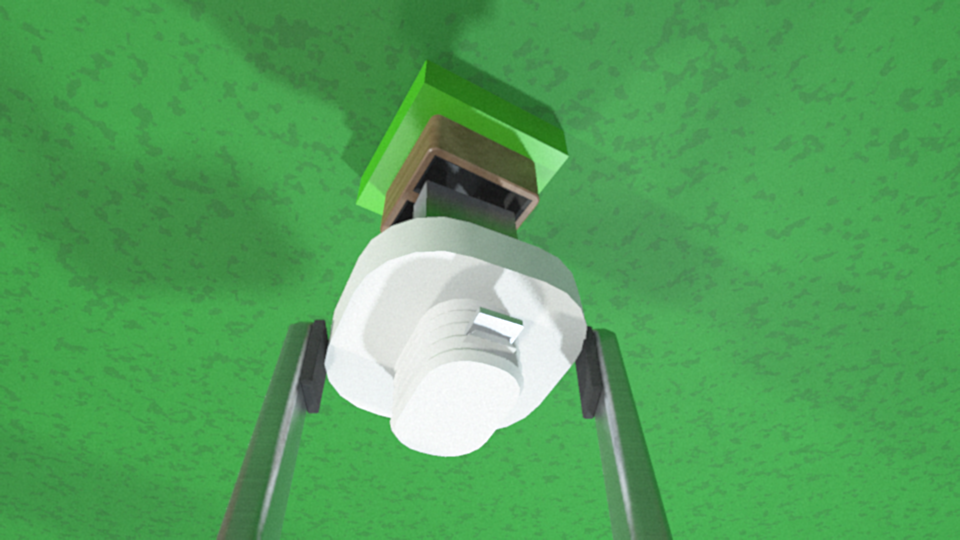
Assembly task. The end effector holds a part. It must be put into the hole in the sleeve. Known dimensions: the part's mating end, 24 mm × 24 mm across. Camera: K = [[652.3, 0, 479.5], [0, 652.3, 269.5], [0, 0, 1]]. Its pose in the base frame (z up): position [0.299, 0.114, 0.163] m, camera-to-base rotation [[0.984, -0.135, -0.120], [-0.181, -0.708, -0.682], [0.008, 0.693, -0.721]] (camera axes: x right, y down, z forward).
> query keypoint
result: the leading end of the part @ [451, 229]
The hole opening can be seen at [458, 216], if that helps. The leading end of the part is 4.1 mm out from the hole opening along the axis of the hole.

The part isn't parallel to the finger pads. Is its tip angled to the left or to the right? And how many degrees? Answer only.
Left, 2 deg

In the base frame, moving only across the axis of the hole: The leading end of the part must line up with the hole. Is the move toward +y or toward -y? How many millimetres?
+y, 0.8 mm

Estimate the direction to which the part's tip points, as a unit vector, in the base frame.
[-0.05, -0.06, -1.00]

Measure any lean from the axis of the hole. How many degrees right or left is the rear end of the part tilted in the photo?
2° right.

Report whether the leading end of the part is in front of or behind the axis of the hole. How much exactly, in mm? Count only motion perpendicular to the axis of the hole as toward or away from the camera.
Behind, 1.2 mm

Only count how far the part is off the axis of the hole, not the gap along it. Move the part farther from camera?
No

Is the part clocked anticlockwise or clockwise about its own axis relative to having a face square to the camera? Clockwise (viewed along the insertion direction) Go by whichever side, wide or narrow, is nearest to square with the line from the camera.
Clockwise

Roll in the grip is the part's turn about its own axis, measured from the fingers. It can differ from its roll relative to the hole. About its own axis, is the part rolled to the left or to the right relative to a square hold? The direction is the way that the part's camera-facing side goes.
Right

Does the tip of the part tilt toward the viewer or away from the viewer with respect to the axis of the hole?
Away

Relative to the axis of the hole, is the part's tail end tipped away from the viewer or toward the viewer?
Toward

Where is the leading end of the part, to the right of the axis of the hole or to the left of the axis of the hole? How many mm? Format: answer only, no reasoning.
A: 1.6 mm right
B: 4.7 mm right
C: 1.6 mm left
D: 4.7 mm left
C

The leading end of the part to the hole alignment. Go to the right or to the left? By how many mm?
Right, 1.6 mm

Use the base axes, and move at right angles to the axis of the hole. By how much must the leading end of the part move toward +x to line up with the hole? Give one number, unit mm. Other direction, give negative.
1.8

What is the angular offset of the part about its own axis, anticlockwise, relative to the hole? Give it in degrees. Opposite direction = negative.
4

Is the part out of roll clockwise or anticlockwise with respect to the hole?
Anticlockwise

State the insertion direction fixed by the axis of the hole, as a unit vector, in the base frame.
[0.00, 0.00, -1.00]
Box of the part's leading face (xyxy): [398, 181, 506, 273]
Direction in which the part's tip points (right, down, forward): [-0.05, -0.64, 0.77]
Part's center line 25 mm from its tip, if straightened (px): [449, 299]
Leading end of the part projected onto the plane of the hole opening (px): [452, 219]
